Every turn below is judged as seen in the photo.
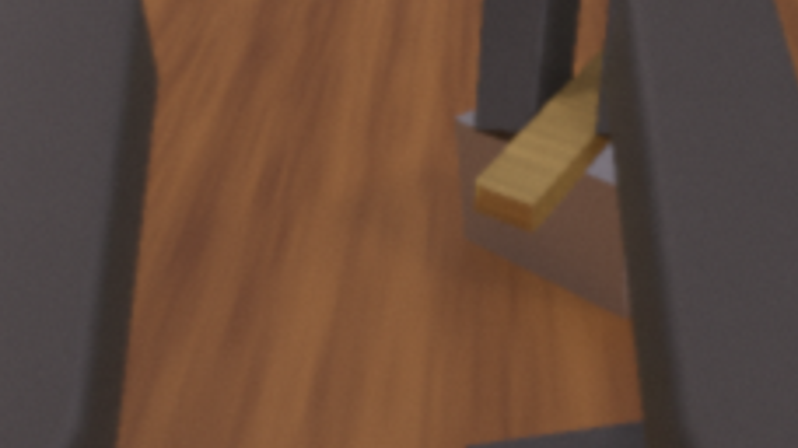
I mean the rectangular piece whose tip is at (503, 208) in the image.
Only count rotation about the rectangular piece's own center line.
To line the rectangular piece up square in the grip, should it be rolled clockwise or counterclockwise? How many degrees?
19.1° counterclockwise
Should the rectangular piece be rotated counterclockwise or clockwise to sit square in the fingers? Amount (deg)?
19.1° counterclockwise
